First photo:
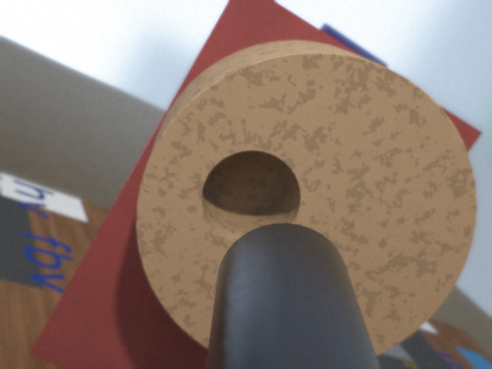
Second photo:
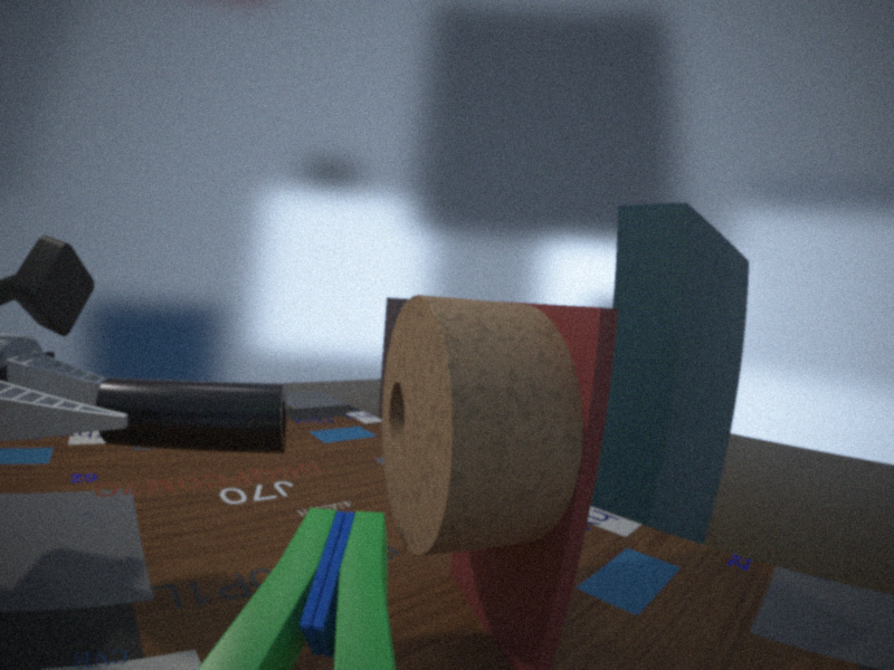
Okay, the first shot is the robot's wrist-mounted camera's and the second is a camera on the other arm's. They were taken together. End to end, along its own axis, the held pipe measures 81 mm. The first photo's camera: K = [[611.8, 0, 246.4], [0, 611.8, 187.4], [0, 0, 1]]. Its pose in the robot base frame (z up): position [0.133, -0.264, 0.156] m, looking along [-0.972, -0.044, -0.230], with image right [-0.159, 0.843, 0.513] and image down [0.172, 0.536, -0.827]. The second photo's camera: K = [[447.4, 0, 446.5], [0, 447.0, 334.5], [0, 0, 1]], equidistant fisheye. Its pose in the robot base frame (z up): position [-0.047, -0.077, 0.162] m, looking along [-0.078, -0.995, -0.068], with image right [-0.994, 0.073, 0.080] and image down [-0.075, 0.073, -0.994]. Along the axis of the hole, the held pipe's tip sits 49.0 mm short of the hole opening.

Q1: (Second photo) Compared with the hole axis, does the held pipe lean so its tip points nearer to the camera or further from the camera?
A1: Nearer
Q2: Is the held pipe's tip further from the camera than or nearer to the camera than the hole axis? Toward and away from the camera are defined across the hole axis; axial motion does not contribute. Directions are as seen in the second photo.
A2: Nearer
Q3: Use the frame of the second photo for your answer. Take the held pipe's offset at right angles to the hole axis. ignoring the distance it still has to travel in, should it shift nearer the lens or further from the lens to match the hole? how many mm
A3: further from the lens, 4.5 mm
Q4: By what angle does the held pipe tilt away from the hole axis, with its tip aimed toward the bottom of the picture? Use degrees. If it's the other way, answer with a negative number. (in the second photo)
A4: -1
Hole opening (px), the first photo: (251, 198)
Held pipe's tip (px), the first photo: (282, 284)
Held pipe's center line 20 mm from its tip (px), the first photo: (287, 331)
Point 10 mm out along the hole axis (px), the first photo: (253, 209)
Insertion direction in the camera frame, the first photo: [-0.06, -0.30, 0.95]
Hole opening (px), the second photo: (396, 414)
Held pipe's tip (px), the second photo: (283, 418)
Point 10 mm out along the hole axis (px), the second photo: (374, 414)
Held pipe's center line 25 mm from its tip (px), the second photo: (225, 416)
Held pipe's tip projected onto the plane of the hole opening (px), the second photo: (398, 420)
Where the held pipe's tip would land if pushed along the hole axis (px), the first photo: (263, 210)
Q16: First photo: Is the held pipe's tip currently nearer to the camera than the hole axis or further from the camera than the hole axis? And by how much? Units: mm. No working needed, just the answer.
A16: 4.4 mm further
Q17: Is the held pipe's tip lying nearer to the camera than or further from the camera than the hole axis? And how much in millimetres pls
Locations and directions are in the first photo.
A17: 4.4 mm further
